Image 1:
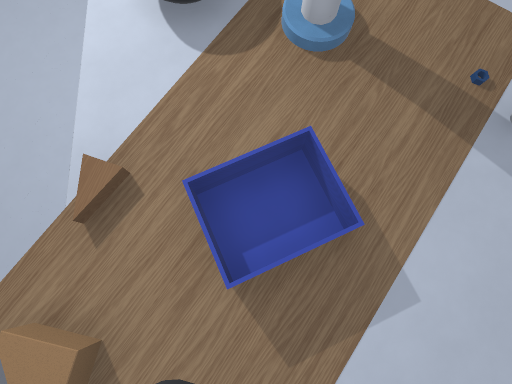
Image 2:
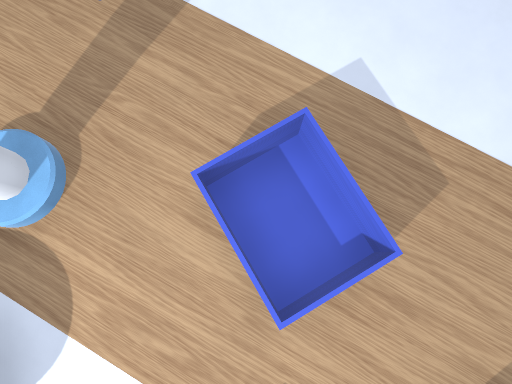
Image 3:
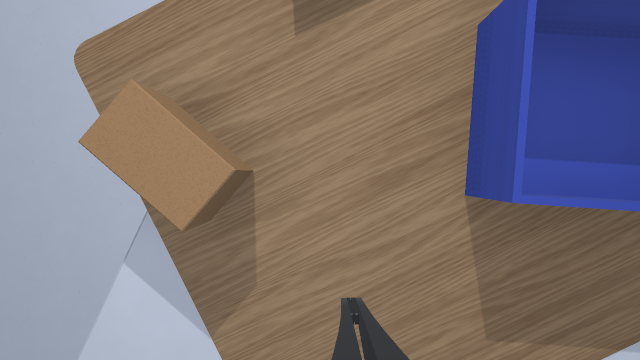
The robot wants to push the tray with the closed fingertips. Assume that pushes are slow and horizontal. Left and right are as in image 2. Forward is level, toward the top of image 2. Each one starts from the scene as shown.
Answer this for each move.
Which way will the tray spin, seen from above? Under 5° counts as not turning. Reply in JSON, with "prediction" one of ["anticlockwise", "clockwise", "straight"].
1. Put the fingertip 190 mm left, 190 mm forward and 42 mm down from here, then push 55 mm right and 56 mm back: {"prediction": "clockwise"}
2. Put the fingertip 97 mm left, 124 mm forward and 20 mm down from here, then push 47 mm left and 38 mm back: {"prediction": "straight"}
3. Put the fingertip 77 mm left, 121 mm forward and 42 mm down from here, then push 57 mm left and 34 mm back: {"prediction": "straight"}
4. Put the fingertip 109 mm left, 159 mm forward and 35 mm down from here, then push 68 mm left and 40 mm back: {"prediction": "anticlockwise"}
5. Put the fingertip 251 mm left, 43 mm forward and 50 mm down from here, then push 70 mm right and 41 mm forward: {"prediction": "clockwise"}
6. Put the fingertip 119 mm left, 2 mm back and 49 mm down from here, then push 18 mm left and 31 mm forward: {"prediction": "straight"}
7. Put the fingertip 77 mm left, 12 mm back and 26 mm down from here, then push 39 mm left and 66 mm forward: {"prediction": "anticlockwise"}
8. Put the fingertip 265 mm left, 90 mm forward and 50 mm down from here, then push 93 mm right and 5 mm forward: {"prediction": "clockwise"}
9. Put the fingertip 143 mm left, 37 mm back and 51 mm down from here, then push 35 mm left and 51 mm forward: {"prediction": "clockwise"}
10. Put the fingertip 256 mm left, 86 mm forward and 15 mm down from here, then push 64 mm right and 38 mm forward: {"prediction": "clockwise"}
